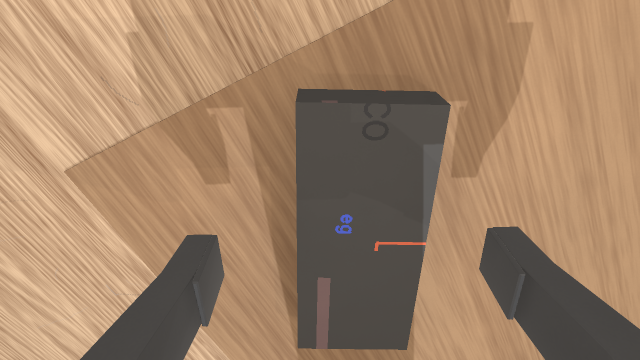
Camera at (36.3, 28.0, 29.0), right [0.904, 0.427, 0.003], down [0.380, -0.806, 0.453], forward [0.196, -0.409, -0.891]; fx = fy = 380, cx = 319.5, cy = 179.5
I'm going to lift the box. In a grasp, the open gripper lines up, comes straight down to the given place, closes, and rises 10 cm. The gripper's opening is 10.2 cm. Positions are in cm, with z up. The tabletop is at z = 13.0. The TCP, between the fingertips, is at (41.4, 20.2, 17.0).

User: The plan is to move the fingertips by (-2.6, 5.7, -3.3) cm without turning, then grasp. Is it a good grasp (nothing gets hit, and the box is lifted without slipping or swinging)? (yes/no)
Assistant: no

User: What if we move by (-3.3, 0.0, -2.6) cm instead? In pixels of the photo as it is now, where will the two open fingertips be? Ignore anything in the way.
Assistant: (163, 192) and (397, 185)

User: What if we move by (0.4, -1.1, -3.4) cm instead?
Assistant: (237, 229) and (448, 224)

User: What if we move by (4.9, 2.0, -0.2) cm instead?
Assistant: (355, 258) and (611, 252)

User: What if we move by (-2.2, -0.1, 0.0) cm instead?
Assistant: (166, 238) and (434, 231)

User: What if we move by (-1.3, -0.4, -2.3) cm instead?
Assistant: (201, 218) and (432, 212)
